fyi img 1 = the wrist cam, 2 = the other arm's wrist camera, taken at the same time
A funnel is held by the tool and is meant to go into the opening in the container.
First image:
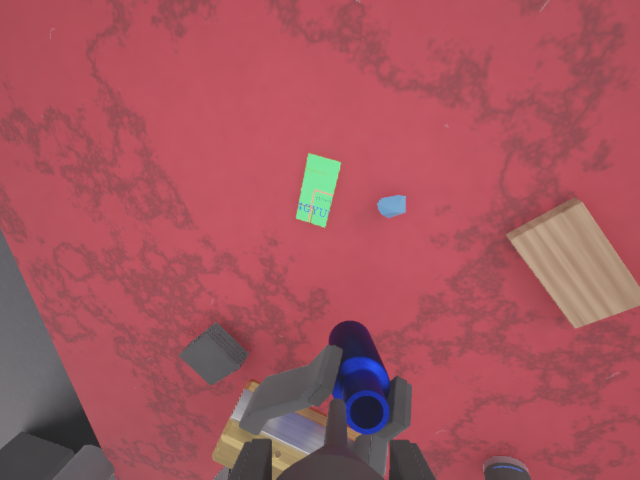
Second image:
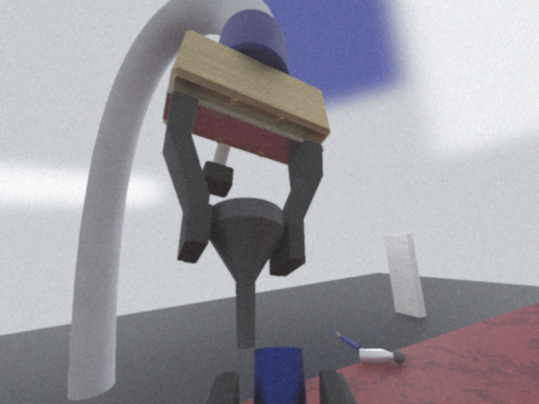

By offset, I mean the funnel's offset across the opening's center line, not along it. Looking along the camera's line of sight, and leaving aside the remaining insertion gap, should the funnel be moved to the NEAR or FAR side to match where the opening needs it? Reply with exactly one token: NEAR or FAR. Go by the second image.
FAR
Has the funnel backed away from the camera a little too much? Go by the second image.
No
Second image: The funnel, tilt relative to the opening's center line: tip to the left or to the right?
right
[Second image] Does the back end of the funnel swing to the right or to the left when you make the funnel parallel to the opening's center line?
right
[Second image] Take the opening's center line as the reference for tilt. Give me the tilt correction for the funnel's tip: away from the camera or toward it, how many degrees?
Toward the camera, 5.4°
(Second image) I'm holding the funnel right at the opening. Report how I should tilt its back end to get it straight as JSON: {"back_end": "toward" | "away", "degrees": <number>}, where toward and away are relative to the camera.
{"back_end": "away", "degrees": 5.4}
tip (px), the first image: (337, 406)
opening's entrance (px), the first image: (366, 412)
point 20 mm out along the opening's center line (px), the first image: (373, 441)
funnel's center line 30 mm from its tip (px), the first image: (335, 457)
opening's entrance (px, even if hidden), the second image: (278, 349)
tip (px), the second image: (245, 348)
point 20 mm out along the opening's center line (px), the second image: (276, 301)
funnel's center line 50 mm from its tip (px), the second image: (245, 237)
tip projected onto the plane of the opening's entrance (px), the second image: (245, 349)
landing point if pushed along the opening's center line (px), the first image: (337, 405)
